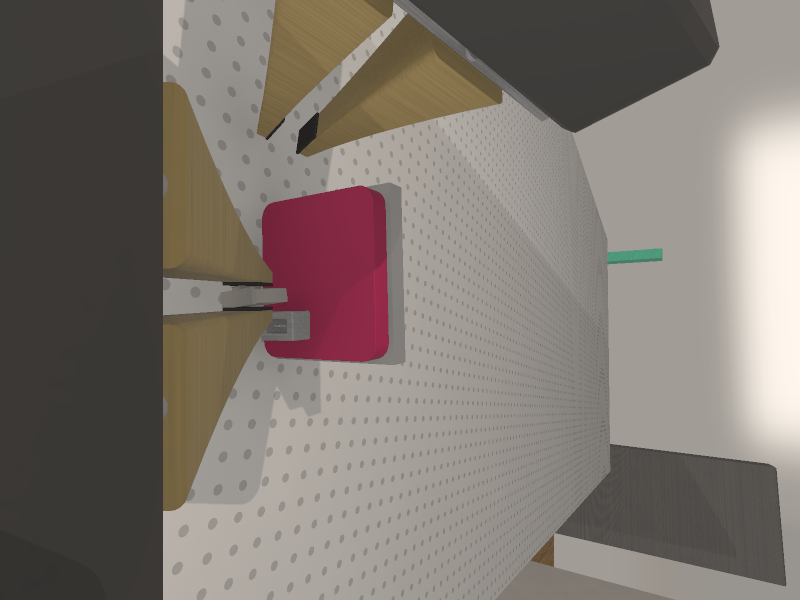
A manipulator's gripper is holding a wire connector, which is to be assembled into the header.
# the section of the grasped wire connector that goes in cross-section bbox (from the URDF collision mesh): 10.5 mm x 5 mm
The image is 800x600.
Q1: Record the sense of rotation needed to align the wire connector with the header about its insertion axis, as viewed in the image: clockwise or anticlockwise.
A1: clockwise

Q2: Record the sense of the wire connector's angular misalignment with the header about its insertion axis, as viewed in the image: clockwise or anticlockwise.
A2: anticlockwise

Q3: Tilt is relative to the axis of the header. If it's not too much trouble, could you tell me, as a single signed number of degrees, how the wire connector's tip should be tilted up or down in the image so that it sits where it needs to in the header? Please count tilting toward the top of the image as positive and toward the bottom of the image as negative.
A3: -2°

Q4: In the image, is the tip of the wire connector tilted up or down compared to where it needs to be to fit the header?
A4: up

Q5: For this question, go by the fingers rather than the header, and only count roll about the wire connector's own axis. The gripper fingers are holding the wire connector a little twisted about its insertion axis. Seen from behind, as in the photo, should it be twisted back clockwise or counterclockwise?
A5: Clockwise

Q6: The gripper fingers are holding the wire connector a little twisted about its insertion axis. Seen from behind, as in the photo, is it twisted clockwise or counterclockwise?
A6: Counterclockwise

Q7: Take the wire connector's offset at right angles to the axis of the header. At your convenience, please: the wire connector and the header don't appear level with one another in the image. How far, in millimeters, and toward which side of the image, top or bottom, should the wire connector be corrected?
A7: Toward the bottom, 11.0 mm

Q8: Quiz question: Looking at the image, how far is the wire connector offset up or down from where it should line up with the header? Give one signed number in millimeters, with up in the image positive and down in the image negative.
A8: +11.0 mm

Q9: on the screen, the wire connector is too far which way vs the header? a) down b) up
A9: b

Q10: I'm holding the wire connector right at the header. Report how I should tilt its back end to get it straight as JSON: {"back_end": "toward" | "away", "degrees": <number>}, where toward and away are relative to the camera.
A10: {"back_end": "away", "degrees": 11}

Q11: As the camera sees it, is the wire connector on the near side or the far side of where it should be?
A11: the near side

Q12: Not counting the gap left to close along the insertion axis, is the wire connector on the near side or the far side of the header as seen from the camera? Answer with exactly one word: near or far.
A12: near
